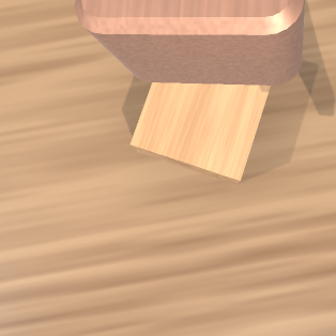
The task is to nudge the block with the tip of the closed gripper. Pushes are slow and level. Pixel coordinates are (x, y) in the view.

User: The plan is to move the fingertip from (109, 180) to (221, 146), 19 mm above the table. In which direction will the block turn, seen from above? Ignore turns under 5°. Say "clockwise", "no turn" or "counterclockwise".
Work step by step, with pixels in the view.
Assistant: In the view, it goes mostly right.
The center of mass is at (203, 114).
The push's line passes below the center of mass.
Pushing right, below the center of mass, turns it counterclockwise.
Answer: counterclockwise
